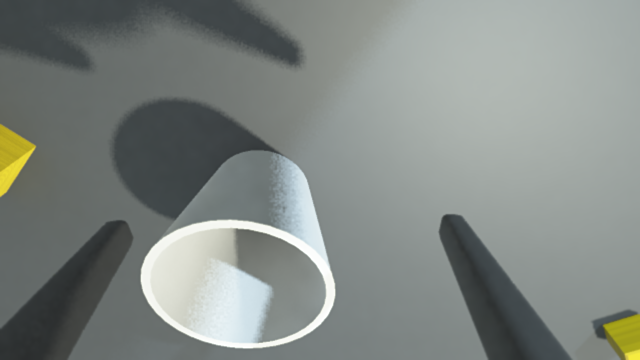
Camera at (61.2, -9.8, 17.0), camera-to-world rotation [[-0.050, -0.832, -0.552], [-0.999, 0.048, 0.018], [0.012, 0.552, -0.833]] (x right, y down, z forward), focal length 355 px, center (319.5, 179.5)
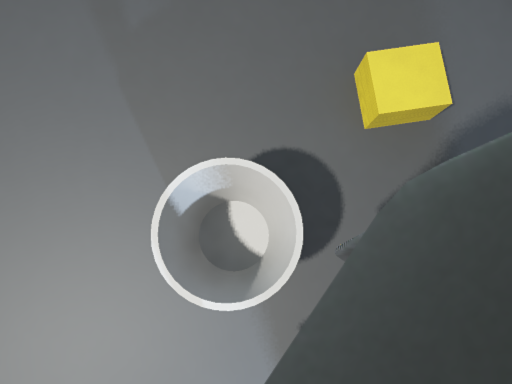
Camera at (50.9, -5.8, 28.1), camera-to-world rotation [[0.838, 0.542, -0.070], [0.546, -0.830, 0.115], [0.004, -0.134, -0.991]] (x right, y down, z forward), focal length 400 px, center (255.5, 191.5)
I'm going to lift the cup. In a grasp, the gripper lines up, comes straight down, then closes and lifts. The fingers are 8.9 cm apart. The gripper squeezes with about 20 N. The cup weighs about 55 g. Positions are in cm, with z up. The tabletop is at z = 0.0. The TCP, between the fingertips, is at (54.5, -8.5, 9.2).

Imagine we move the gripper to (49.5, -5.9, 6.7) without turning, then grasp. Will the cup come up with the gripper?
Yes

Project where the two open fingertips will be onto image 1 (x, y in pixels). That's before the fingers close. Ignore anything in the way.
(135, 282) and (344, 278)

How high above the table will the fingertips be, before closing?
6.7 cm

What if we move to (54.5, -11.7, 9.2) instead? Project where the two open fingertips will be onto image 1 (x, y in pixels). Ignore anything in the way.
(239, 225) and (550, 219)

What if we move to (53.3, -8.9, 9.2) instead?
(154, 259) and (445, 254)

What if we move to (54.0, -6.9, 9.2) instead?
(81, 244) and (383, 238)

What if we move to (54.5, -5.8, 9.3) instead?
(37, 235) and (346, 230)

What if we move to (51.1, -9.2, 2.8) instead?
(223, 193) and (404, 189)

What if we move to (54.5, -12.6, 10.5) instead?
(267, 256) and (614, 249)

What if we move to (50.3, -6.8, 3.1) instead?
(177, 212) and (356, 209)
